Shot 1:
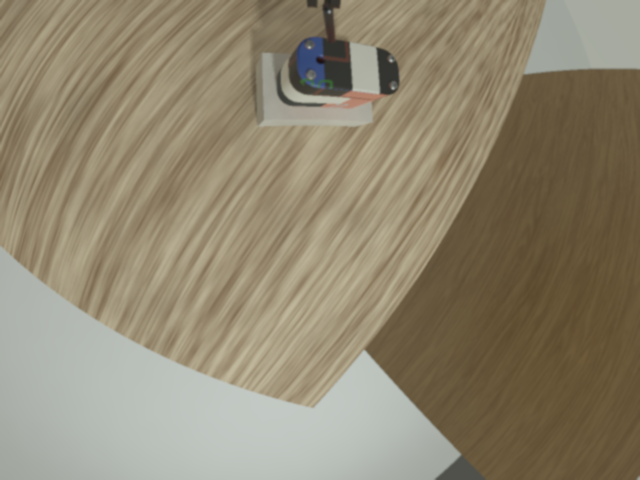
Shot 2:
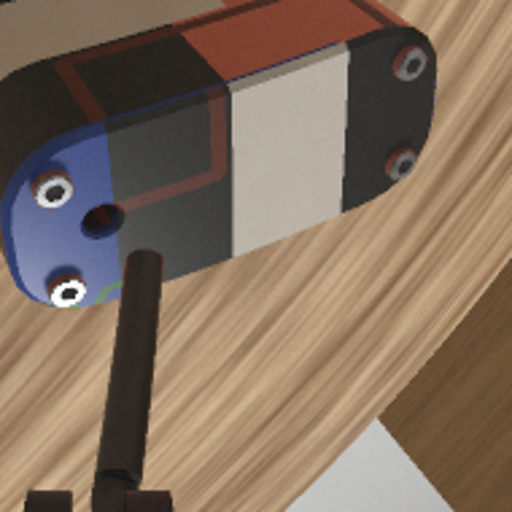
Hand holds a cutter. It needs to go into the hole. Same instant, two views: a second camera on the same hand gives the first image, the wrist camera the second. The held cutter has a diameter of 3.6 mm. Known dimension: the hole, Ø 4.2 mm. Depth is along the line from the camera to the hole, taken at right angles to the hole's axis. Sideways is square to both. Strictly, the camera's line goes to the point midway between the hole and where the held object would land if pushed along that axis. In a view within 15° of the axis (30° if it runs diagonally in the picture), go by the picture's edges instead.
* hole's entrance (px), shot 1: (320, 59)
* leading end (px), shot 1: (331, 39)
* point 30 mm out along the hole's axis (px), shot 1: (352, 31)
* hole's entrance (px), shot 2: (102, 221)
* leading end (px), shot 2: (145, 259)
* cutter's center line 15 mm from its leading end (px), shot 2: (131, 380)
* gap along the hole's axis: 12.1 mm
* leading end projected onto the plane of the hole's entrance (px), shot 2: (100, 187)
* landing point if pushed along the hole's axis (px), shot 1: (320, 50)

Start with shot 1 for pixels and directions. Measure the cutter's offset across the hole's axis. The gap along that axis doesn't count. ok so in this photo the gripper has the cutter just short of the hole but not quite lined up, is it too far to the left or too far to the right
too far to the left

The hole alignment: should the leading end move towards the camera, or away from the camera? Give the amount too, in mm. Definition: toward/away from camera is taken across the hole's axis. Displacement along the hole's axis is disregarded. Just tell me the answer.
towards, 3.6 mm

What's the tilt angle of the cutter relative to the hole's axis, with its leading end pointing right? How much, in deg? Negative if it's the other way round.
19

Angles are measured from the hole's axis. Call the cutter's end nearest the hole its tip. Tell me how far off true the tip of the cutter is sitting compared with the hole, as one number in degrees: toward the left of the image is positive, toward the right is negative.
-19°

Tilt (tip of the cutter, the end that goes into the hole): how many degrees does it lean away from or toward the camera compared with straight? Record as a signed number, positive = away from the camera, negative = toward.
18°
